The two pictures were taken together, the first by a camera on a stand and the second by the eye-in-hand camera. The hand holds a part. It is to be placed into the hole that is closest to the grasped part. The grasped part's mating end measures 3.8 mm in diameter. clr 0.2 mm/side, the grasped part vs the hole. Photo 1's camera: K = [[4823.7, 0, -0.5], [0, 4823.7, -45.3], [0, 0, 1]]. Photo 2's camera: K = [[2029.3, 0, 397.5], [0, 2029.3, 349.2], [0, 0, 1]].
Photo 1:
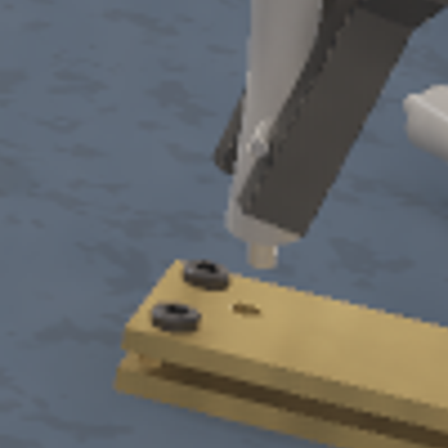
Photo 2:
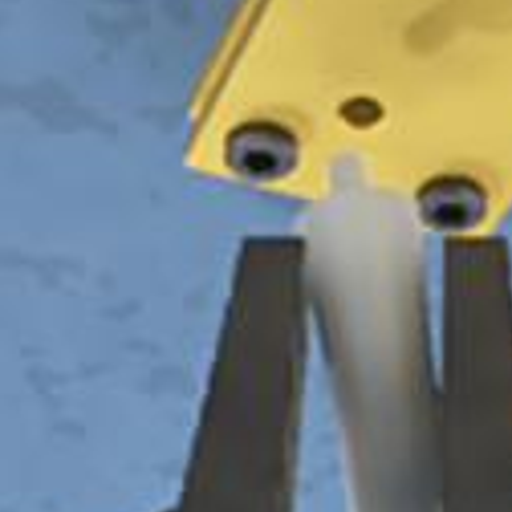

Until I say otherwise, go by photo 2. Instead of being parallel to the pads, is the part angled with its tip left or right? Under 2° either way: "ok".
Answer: left

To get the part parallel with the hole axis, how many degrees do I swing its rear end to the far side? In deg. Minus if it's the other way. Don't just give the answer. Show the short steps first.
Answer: If it were straight, the part would be seen about 50° from end-on
It's seen about 57° from end-on
Its rear end leans 57 - 50 = 7° to the far side, so its tip points to the near side
Answer: -7

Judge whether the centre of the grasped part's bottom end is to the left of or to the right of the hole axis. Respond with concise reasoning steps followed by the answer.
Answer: Tip at (347, 163), hole at (361, 113)
Gap along the axis ≈ 6.6 mm
Pushed straight in, it lands at (348, 105)
Its miss has a component of 13.3 px left
Scale that way ≈ 11.4 px/mm
Offset = 13.3 / 11.4 = 1.2 mm
Answer: left

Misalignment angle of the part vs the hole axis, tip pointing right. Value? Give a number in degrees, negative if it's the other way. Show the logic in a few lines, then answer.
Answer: Tip at (347, 163)
30 mm back along its center line: (398, 481)
If it were straight, that would be at (338, 462)
The difference has a component of 61.9 px right
At about 12.81 px/mm, that's 61.9 / 12.81 = 4.8 mm
Its rear end leans asin(4.8 / 30) = 9° that way, so its tip points left
Answer: -9
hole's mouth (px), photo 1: (247, 310)
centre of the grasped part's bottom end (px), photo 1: (261, 262)
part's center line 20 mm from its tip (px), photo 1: (274, 133)
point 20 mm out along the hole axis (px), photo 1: (273, 172)
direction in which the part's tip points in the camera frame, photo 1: [-0.06, 0.89, 0.45]
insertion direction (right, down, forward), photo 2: [0.01, -0.82, 0.57]
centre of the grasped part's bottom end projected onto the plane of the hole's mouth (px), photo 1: (253, 307)

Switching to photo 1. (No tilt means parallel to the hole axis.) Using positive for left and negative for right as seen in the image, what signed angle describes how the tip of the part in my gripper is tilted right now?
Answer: -5°
